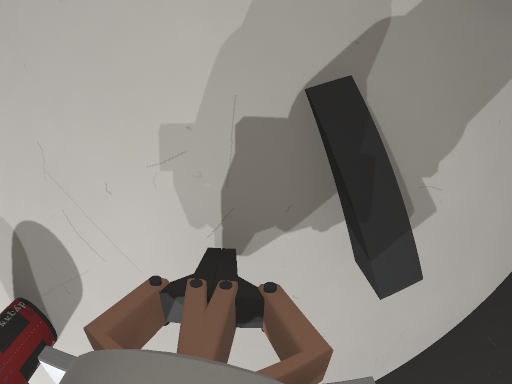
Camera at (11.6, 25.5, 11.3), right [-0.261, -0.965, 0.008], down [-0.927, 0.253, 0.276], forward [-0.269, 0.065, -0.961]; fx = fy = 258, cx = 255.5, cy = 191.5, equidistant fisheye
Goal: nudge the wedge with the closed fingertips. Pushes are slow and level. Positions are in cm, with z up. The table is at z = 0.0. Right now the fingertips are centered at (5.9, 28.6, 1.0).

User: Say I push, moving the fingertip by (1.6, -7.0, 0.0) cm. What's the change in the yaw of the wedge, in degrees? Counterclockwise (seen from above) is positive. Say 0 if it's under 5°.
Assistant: -17
